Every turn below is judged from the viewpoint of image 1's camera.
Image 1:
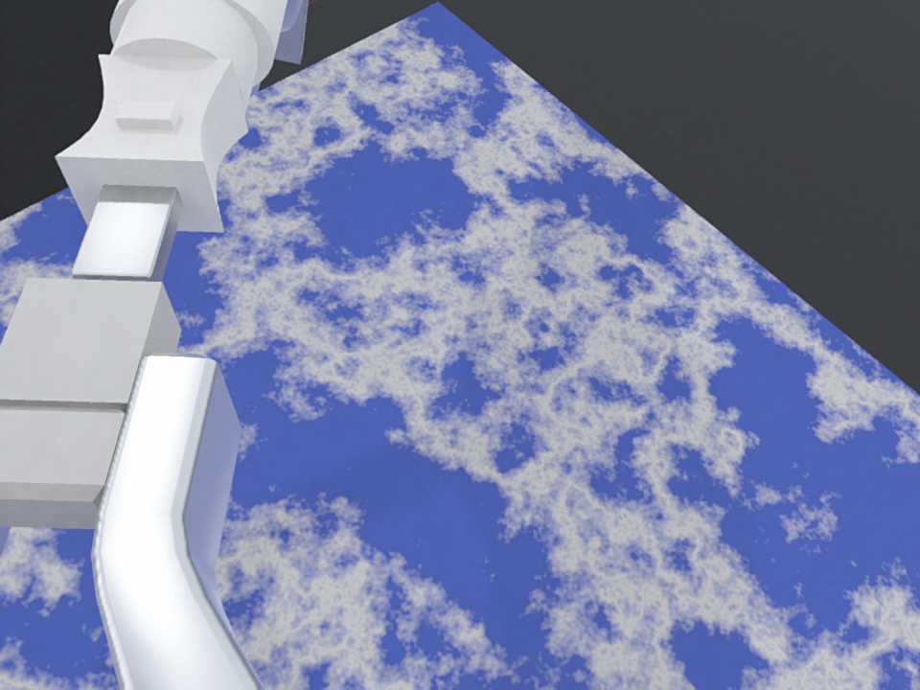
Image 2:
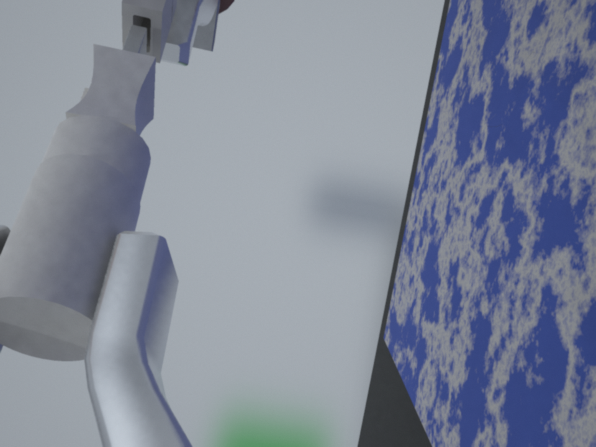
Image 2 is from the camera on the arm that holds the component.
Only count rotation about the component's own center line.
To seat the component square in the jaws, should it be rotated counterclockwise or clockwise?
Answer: clockwise
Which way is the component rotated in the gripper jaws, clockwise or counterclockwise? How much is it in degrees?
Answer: counterclockwise, 12 degrees
